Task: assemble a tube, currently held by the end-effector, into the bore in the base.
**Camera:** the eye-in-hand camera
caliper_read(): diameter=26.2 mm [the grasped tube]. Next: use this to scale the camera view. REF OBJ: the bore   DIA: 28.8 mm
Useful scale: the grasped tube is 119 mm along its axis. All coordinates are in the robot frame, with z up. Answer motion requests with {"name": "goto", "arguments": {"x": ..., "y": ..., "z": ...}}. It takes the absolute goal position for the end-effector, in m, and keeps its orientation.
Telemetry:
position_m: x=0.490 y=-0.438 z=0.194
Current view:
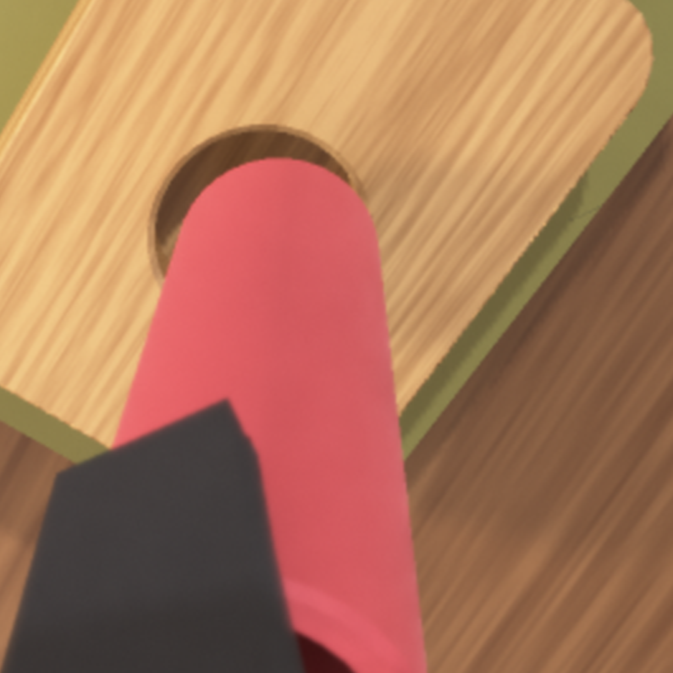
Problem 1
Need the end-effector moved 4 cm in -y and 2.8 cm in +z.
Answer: {"name": "goto", "arguments": {"x": 0.490, "y": -0.478, "z": 0.222}}
